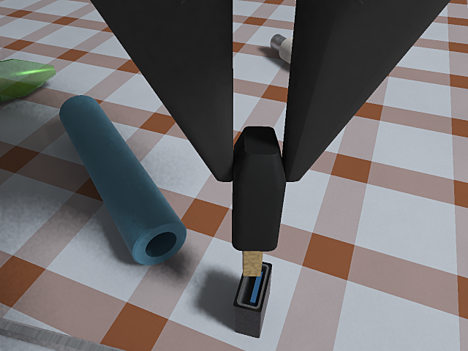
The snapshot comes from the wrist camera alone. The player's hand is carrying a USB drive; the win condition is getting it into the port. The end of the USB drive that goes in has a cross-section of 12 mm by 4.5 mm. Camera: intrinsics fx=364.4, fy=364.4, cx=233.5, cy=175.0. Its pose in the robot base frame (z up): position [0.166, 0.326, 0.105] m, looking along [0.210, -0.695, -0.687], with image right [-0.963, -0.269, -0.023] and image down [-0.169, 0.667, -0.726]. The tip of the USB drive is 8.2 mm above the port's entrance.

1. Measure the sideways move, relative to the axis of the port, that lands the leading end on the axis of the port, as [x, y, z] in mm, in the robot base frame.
[-1.5, 2.6, 0.0]
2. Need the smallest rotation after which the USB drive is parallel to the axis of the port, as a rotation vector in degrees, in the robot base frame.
[-6, 1, 0]
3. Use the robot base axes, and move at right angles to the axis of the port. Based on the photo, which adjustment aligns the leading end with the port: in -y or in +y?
+y
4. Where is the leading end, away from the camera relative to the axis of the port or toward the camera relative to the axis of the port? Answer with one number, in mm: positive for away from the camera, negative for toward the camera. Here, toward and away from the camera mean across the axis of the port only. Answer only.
2.9
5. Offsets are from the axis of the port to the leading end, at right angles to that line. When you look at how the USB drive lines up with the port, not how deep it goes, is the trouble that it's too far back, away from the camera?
Yes
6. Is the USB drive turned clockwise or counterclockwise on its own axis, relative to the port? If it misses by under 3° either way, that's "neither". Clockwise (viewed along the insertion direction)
counterclockwise
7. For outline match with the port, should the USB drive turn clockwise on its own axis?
yes
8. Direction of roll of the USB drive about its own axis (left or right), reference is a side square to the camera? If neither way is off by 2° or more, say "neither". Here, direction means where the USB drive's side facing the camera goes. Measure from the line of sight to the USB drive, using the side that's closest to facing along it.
right
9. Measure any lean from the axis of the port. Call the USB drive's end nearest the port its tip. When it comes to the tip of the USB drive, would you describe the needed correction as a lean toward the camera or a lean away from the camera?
Away
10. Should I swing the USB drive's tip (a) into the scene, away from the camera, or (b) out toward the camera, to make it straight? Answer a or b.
a
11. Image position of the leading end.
x=250, y=257
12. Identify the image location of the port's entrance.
x=253, y=283
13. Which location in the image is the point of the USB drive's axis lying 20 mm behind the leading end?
x=255, y=201
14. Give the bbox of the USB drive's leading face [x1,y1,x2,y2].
[241, 240, 260, 276]
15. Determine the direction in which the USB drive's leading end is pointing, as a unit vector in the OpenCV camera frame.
[-0.02, 0.78, 0.62]
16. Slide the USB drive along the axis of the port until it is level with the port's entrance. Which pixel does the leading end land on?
x=250, y=274
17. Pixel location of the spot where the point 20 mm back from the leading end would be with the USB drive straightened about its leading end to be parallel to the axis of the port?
x=251, y=206
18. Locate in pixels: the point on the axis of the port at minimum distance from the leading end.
x=253, y=267
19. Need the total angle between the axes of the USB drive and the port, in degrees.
6
